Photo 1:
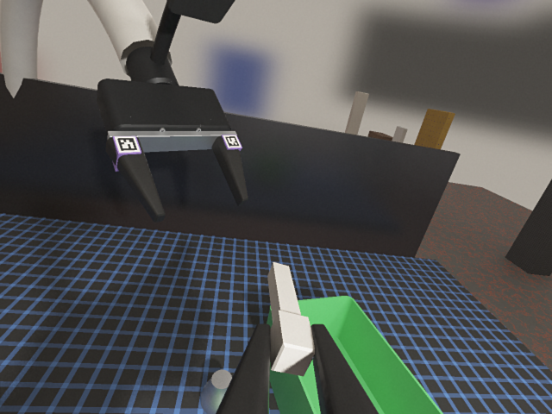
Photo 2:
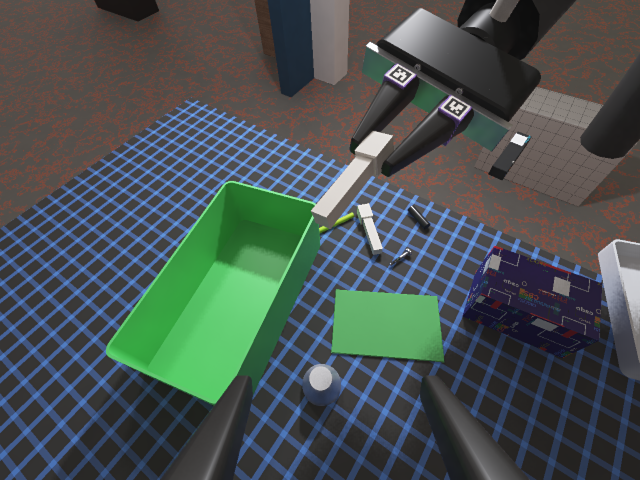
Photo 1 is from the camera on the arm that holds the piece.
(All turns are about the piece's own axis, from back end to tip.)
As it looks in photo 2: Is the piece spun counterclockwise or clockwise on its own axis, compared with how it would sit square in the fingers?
Counterclockwise
